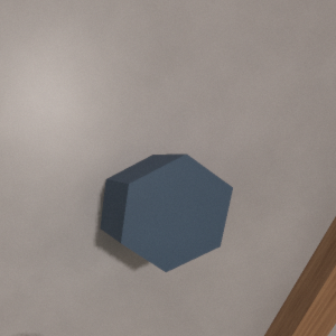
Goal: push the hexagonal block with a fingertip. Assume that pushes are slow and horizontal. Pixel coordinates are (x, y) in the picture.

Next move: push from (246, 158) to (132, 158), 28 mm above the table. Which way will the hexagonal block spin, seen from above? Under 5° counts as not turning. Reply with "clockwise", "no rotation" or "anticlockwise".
anticlockwise
